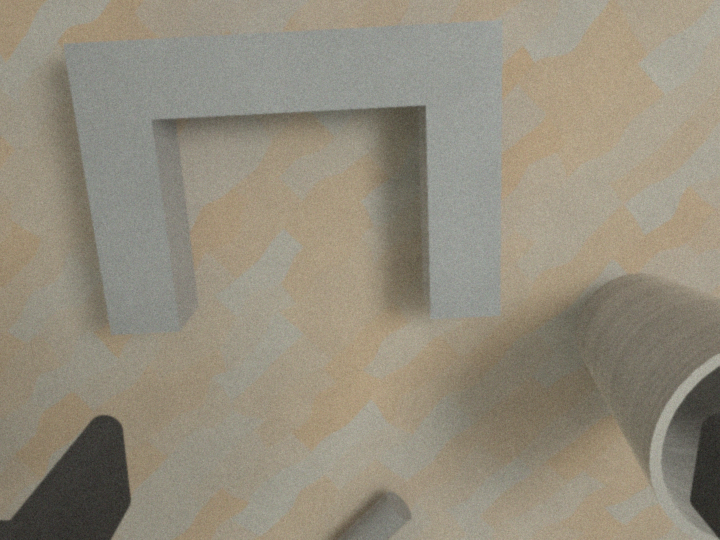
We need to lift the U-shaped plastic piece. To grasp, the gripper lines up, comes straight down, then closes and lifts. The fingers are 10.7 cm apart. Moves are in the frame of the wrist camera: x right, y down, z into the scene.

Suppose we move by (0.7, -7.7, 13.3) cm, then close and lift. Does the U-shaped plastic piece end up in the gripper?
Yes.

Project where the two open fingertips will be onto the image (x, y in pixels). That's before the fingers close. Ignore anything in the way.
(268, 167) and (537, 167)

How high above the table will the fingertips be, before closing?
1.3 cm

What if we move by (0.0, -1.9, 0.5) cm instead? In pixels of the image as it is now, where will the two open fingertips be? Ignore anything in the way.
(138, 357) and (679, 356)
